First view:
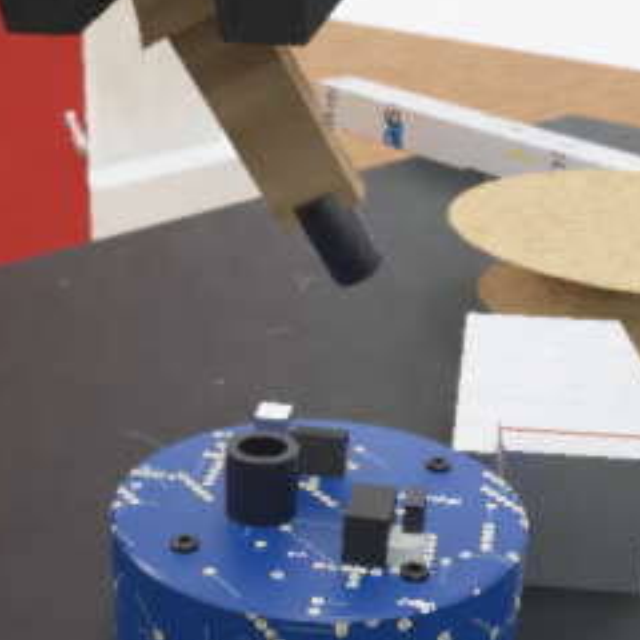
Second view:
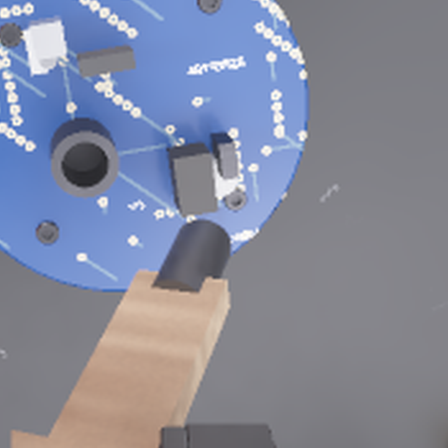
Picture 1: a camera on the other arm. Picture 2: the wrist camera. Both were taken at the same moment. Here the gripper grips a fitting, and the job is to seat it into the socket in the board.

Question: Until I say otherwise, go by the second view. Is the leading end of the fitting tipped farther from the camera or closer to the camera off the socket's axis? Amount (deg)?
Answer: closer, 10°
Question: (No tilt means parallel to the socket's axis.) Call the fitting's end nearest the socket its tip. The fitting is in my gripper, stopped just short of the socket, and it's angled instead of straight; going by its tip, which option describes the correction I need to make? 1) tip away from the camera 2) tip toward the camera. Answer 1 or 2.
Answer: 1
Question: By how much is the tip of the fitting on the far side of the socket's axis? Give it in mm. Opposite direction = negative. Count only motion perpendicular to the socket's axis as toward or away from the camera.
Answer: +7.0
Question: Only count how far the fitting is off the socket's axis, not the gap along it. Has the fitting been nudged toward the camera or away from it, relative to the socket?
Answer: Away from it
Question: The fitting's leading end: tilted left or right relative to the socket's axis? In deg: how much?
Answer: right, 30°
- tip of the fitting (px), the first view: [359, 269]
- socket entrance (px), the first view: [262, 446]
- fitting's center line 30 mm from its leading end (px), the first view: [246, 73]
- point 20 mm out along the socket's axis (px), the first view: [265, 318]
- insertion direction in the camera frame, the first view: [-0.02, 0.87, 0.49]
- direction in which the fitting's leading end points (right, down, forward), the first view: [0.49, 0.68, 0.54]
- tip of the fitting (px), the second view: [205, 240]
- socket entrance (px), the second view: [85, 165]
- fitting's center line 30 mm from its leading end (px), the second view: [126, 411]
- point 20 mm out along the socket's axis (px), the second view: [93, 203]
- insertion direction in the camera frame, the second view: [-0.08, -0.26, 0.96]
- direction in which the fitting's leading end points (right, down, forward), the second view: [0.35, -0.52, 0.77]
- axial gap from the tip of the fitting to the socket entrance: 29.7 mm
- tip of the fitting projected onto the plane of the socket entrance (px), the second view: [172, 177]
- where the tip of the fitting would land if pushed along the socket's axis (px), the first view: [347, 470]
